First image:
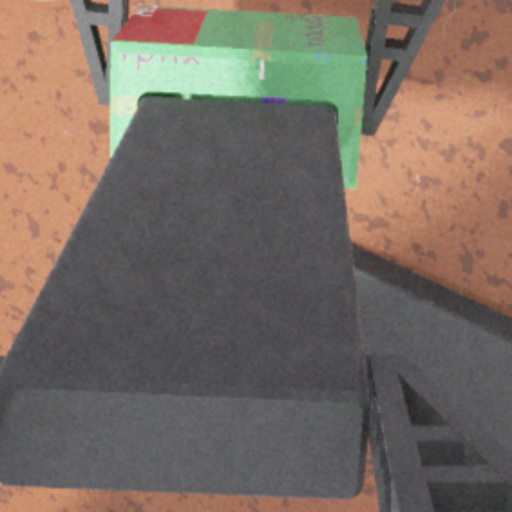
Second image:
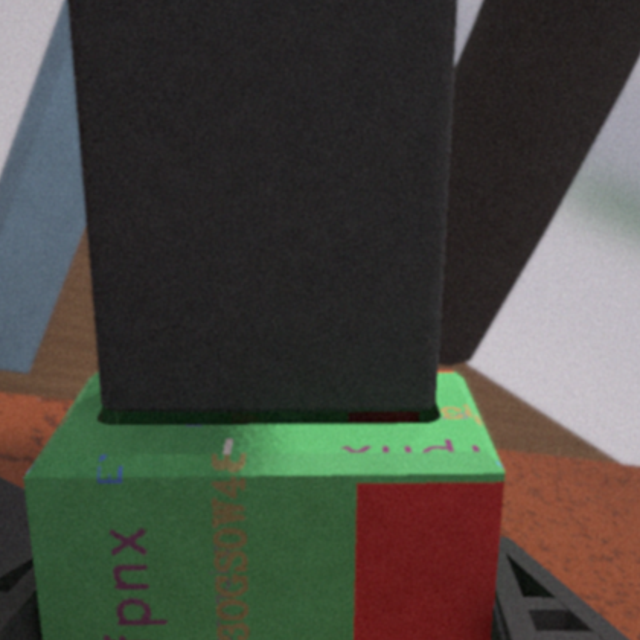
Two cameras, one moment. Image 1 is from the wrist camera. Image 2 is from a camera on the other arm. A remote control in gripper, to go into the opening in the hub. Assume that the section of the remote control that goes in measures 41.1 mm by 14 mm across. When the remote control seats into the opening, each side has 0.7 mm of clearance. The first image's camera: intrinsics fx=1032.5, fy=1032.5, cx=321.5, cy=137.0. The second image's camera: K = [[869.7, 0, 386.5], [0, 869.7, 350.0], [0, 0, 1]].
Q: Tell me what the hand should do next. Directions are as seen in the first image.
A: It's lined up and straight, so push it straight in.
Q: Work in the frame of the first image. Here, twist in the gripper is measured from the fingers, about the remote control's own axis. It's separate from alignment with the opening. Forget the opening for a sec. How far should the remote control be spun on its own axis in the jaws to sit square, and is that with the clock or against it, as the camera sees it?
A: 3.0 degrees against the clock
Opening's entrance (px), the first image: [237, 130]
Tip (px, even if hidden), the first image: [237, 131]
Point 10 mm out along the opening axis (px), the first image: [234, 145]
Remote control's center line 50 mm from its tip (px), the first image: [220, 224]
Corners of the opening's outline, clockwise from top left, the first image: [137, 90], [339, 101], [334, 169], [136, 159]
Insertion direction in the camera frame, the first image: [-0.02, -0.31, 0.95]
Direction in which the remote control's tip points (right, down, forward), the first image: [-0.02, -0.31, 0.95]
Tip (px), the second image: [273, 393]
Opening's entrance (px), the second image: [273, 400]
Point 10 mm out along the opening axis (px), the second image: [272, 326]
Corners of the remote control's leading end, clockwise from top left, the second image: [127, 376], [418, 376], [430, 411], [107, 412]
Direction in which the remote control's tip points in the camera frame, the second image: [-0.03, 0.94, 0.33]
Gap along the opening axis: 1.0 mm
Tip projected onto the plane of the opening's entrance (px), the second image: [273, 400]
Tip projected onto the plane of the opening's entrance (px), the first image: [237, 130]
